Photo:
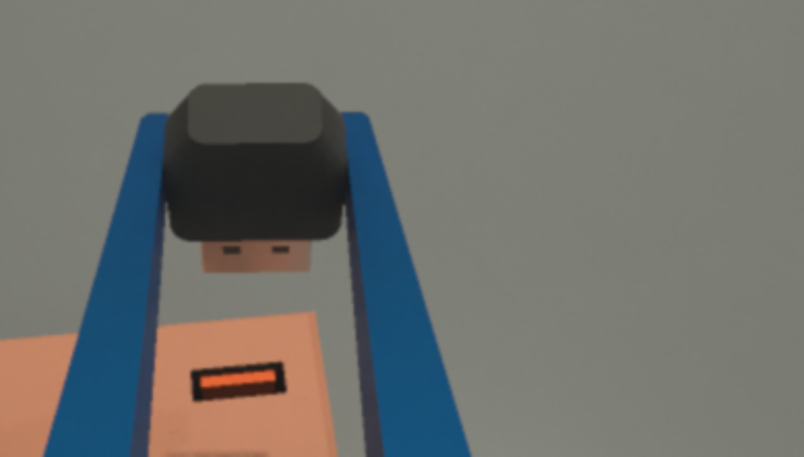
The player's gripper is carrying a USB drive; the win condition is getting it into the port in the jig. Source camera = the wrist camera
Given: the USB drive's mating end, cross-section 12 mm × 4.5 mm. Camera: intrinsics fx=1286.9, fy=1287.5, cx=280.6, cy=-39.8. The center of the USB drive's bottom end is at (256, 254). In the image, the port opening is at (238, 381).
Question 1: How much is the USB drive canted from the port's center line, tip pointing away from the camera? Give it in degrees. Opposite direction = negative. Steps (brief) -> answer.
If it were straight, the USB drive would be seen about 38° from end-on
It's seen about 26° from end-on
Its back end leans 38 - 26 = 12° toward the camera, so its tip points away from the camera
Final answer: 12

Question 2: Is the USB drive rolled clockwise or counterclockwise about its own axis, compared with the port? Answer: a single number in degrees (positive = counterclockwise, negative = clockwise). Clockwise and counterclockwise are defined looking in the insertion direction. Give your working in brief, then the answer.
Across its tip, its midline runs from (202, 255) to (309, 254)
Matched to the port, that would run from (202, 260) to (309, 249)
So it's rolled about 5° clockwise
Final answer: -5

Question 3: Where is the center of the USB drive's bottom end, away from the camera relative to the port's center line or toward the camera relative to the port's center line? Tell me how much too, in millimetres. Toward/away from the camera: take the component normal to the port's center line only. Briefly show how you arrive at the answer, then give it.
Tip at (256, 254), port at (238, 381)
Gap along the axis ≈ 31.6 mm
Pushed straight in, it lands at (257, 410)
Its miss has a component of 29.6 px toward the camera
Scale that way ≈ 6.94 px/mm
Offset = 29.6 / 6.94 = 4.3 mm
Final answer: Toward, 4.3 mm

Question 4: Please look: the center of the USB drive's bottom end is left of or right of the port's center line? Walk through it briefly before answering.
Tip at (256, 254), port at (238, 381)
Gap along the axis ≈ 31.6 mm
Pushed straight in, it lands at (257, 410)
Its miss has a component of 18.8 px right
Scale that way ≈ 7.76 px/mm
Offset = 18.8 / 7.76 = 2.4 mm
Final answer: Right

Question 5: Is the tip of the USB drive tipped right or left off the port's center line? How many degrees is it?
0°

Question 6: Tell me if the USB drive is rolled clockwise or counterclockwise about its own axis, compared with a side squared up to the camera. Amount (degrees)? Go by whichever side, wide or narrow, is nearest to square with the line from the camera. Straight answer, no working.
0°
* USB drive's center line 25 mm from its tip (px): (255, 137)
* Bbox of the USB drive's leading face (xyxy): [202, 235, 310, 274]
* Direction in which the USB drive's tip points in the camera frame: [-0.01, 0.63, 0.78]
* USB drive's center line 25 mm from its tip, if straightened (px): (254, 97)
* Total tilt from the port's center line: 12°
